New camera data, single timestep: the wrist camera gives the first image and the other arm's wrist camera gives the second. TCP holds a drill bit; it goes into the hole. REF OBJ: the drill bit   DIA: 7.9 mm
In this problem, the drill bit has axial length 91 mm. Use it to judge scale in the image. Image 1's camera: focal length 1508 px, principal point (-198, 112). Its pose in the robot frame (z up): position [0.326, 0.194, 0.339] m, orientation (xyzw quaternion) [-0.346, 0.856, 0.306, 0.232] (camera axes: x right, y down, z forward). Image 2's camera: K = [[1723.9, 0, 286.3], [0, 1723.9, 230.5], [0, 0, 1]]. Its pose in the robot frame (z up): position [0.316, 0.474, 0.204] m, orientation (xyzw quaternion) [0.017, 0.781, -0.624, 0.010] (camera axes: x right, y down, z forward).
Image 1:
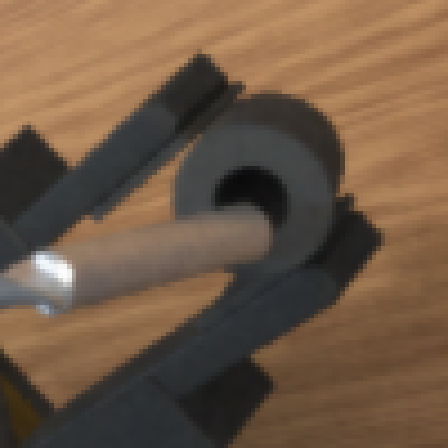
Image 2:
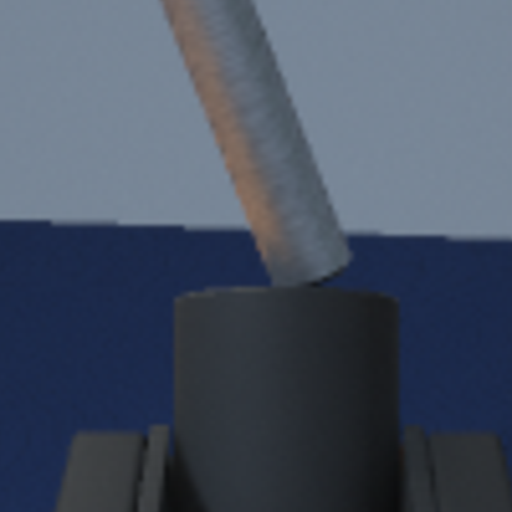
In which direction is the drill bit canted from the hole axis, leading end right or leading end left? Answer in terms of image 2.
right

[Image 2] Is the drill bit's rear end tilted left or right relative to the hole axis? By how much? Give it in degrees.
left, 21°

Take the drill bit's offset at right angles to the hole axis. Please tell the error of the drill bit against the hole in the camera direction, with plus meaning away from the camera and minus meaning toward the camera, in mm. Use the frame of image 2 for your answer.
-2 mm
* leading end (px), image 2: (315, 278)
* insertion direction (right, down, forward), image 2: [0.00, 0.99, -0.15]
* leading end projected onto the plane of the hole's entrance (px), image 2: (315, 296)
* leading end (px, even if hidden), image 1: (250, 231)
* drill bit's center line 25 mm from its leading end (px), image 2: (218, 32)
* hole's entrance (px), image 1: (251, 202)

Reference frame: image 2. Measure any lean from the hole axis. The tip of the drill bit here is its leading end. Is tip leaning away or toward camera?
away

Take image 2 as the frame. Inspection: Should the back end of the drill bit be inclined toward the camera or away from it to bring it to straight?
The back end should be inclined 22° away from the camera.
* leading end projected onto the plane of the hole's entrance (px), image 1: (251, 228)
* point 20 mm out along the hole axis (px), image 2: (286, 95)
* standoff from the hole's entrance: 2 mm
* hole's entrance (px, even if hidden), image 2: (286, 299)

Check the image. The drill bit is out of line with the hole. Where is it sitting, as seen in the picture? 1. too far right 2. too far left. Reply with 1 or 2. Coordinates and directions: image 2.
1

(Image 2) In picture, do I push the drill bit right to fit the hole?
No
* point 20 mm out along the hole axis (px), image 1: (234, 236)
